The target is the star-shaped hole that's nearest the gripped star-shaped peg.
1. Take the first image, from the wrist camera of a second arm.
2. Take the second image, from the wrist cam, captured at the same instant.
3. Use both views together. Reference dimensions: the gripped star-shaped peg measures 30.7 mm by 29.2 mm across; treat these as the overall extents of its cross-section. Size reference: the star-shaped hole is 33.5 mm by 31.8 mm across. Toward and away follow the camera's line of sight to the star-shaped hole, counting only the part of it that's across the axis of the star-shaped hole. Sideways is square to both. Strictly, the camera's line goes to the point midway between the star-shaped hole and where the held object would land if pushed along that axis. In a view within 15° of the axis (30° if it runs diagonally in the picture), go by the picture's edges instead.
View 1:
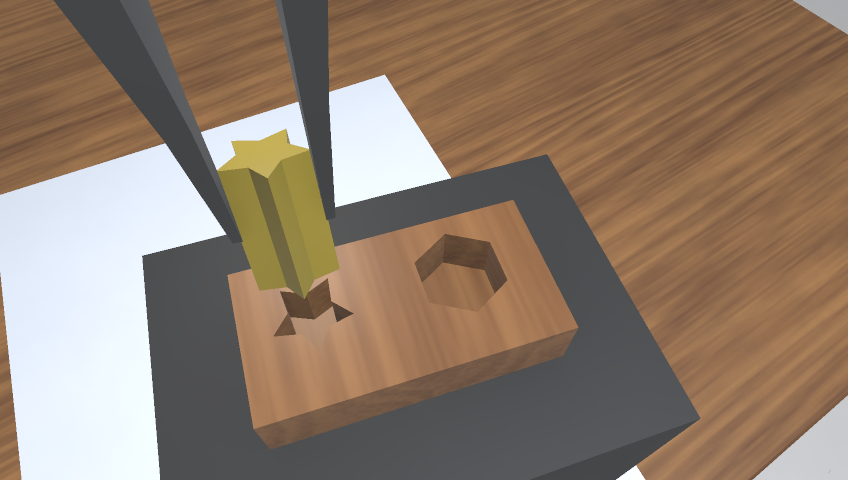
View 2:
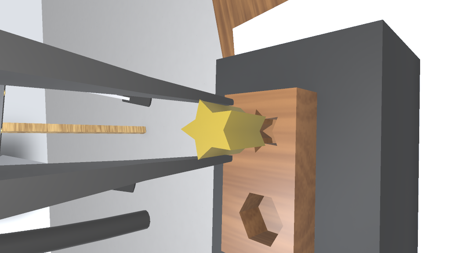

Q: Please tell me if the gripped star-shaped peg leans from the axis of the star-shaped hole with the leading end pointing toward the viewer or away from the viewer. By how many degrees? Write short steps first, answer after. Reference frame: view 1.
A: If it were straight, the gripped star-shaped peg would be seen about 32° from end-on
It's seen about 50° from end-on
Its tail end leans 50 - 32 = 18° away from the viewer, so its leading end points toward the viewer
Answer: toward, 18°
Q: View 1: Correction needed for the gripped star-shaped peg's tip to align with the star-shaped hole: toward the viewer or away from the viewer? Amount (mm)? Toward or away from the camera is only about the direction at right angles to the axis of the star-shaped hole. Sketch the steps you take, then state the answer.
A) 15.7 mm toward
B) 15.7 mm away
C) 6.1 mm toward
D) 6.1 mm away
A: View 1: leading end at (298, 271), star-shaped hole at (311, 313)
View 2: leading end at (247, 130), star-shaped hole at (261, 131)
Let g be the gap along the axis, d the offset away from view 1's camera, and s the offset to the right in view 1
s ≈ 0.4 mm
In view 1 it looks 16.8 mm out along the axis: 0.47 g + 0.89 d = 16.8
In view 2 it looks 9.6 mm out along the axis: 0.6 g - 0.8 d - 0.05 s = 9.6
Solving: g = 24.2 mm, d = 6.1 mm
Answer: C
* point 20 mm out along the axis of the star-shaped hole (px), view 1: (303, 290)
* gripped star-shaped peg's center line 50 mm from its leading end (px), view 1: (264, 160)
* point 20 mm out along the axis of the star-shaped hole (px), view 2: (244, 130)
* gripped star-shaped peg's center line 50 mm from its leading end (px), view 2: (210, 129)
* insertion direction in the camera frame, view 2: [0.70, 0.03, 0.71]
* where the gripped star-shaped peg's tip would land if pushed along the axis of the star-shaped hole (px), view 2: (268, 131)
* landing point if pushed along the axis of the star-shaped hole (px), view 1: (307, 300)
